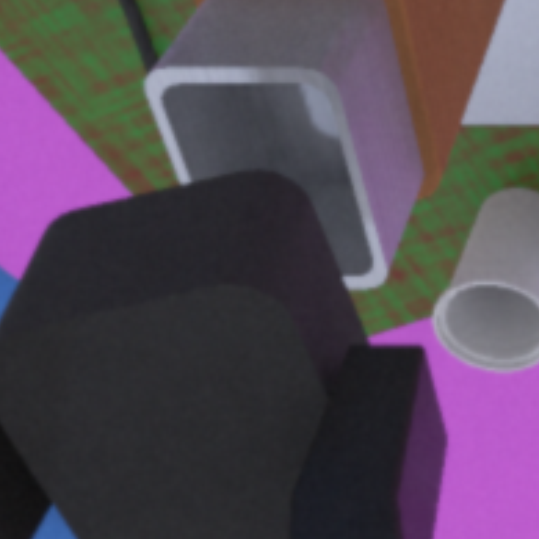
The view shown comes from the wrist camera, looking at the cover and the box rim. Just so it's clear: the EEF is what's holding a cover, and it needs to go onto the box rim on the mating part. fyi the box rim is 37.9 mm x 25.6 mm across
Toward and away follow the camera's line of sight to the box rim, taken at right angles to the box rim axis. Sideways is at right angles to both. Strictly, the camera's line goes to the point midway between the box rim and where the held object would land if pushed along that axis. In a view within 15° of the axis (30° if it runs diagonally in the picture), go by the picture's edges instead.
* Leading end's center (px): [232, 337]
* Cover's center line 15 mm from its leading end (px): [214, 414]
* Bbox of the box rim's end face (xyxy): [136, 68, 391, 288]
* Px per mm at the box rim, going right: 7.7
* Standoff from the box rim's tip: 31.5 mm
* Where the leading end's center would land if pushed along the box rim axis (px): [308, 182]
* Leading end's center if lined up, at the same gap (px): [190, 340]
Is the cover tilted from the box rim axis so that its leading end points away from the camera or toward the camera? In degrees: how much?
Away, 13 degrees
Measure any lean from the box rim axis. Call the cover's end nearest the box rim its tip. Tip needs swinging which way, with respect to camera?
Toward the camera.
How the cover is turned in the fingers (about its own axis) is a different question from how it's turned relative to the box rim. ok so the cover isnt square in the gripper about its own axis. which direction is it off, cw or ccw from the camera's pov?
ccw
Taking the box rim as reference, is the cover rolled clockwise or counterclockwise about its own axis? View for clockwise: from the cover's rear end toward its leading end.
Counterclockwise
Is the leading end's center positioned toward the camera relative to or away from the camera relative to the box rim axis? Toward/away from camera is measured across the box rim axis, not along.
Toward
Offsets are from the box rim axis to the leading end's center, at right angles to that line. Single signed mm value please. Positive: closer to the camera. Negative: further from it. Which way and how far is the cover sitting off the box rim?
3.3
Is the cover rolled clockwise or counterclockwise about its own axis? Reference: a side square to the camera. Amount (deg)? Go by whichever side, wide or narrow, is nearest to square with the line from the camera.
Counterclockwise, 31 degrees
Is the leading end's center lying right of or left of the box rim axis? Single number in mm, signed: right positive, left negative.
4.0
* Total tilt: 15 degrees
